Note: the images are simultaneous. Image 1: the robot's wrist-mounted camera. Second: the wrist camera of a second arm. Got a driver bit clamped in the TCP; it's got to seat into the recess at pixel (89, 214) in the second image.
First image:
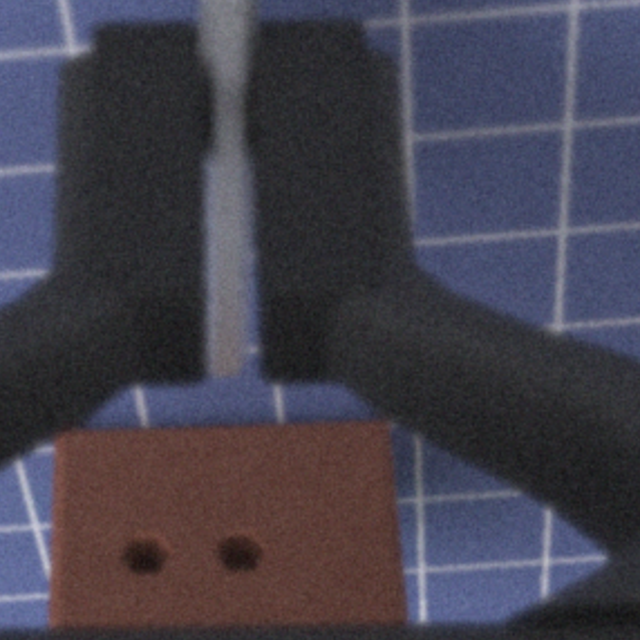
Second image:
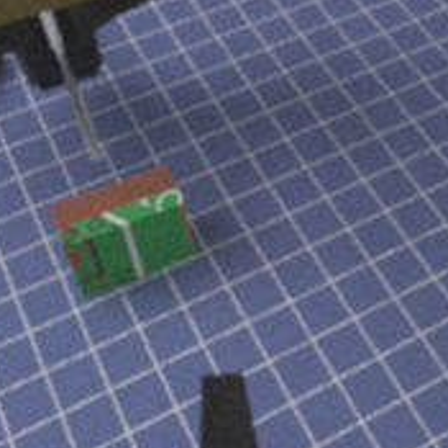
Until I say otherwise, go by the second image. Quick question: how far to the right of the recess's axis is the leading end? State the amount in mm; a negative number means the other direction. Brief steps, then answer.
Leading end at (97, 157), recess at (89, 214)
Gap along the axis ≈ 21.9 mm
Pushed straight in, it lands at (119, 213)
Its miss has a component of 28.7 px to the right
Scale that way ≈ 3.78 px/mm
Offset = 28.7 / 3.78 = 7.6 mm
Answer: +7.6

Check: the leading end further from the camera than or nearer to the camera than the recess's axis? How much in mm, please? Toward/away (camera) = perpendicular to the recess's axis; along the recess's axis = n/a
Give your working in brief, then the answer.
The second image: leading end at (97, 157), recess at (89, 214)
The first image: leading end at (224, 360), recess at (145, 553)
Let g be the gap along the axis, d the offset away from the second image's camera, and s the offset to the right in the second image
s ≈ 7.6 mm
In the second image it looks 14.8 mm out along the axis: 0.79 g - 0.61 d + 0.01 s = 14.8
In the first image it looks 15.1 mm out along the axis: 0.55 g + 0.83 d - 0.08 s = 15.1
Solving: g = 22.0 mm, d = 4.3 mm
Answer: 4.3 mm further

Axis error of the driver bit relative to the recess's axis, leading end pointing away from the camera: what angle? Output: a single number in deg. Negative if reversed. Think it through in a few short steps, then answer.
Leading end at (97, 157)
50 mm back along its center line: (51, 29)
If it were straight, that would be at (53, 47)
The difference has a component of 19.2 px nearer to the camera
At about 2.41 px/mm, that's 19.2 / 2.41 = 8.0 mm
Its tail end leans asin(8.0 / 50) = 9° that way, so its leading end points further from the camera
Answer: +9
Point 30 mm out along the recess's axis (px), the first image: (126, 342)
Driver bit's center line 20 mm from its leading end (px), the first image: (226, 229)
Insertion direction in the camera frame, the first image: [0.04, 0.69, 0.72]
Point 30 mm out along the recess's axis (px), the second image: (60, 137)
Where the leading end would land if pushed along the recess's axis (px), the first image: (229, 510)
